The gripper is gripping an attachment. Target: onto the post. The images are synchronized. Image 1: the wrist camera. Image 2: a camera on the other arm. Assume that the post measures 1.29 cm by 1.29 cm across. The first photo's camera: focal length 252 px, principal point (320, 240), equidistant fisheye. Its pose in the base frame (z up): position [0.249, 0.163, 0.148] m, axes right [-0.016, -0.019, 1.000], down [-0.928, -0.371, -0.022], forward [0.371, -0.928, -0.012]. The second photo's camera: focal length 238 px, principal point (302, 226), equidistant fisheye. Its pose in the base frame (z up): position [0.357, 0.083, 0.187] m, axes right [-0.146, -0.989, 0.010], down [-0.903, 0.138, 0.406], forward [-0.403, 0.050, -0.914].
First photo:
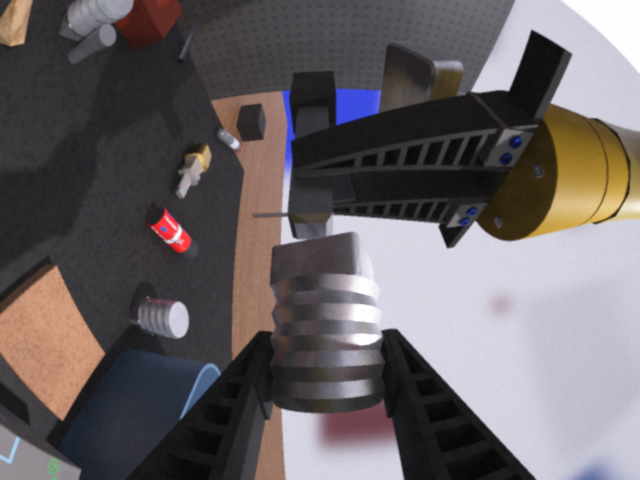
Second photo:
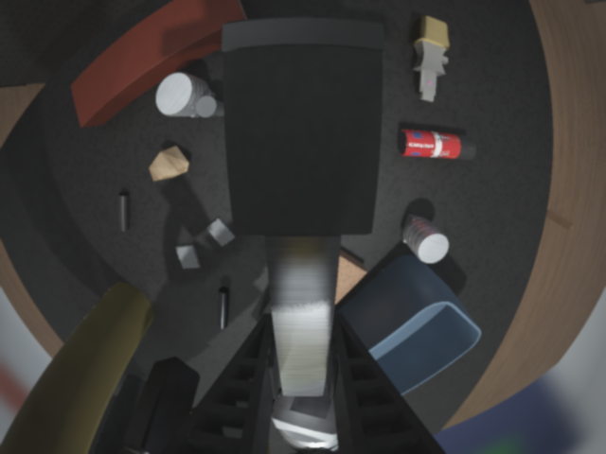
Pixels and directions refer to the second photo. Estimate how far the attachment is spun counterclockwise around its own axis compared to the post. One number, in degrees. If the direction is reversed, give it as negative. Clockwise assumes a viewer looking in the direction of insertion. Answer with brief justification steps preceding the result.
Across its leading end, its midline runs from (281, 391) to (345, 406)
Matched to the post, that would run from (279, 399) to (346, 397)
So it's rolled about 18° counterclockwise
Final answer: 18
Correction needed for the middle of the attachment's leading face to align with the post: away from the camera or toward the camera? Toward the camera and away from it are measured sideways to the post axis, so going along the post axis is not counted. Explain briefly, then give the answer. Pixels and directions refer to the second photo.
The second photo: leading end at (312, 399), post at (302, 382)
The first photo: leading end at (325, 256), post at (311, 231)
Let g be the gap along the axis, d the offset away from the second photo's camera, and s the offset to the right in the second photo
s ≈ 3.7 mm
In the second photo it looks 6.7 mm out along the axis: 0.47 g - 0.88 d + 0.04 s = 6.7
In the first photo it looks 7.2 mm out along the axis: 0.85 g + 0.06 d + 0.53 s = 7.2
Solving: g = 6.4 mm, d = -4.0 mm
Final answer: Away
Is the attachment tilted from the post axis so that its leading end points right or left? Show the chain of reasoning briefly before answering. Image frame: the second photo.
Leading end at (312, 399)
30 mm back along its center line: (313, 424)
If it were straight, that would be at (310, 423)
The difference has a component of 2.6 px right
At about 2.21 px/mm, that's 2.6 / 2.21 = 1.2 mm
Its rear end leans asin(1.2 / 30) = 2° that way, so its leading end points left
Final answer: Left
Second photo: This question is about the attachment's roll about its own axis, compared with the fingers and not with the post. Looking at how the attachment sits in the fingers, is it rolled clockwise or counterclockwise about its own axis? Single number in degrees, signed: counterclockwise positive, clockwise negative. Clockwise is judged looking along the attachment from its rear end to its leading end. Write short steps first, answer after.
Across its leading end, its midline runs from (281, 391) to (345, 406)
Square in the fingers, that would run from (279, 399) to (346, 397)
So it's rolled about 18° counterclockwise
Final answer: 18
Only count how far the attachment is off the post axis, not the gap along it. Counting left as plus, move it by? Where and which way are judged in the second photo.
3.7 mm
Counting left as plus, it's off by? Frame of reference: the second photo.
-3.7 mm
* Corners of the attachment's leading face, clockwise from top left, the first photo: (269, 246), (356, 229), (372, 264), (304, 274)
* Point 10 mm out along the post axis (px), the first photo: (310, 262)
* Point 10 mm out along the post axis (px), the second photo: (302, 394)
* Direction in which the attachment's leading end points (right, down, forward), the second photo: [-0.04, -0.91, -0.41]
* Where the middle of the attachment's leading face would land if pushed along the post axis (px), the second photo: (313, 392)
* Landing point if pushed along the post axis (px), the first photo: (325, 237)
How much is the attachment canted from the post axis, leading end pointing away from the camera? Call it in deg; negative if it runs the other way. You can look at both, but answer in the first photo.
-2
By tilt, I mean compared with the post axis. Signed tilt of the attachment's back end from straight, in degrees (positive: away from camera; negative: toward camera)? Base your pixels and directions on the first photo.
+2°
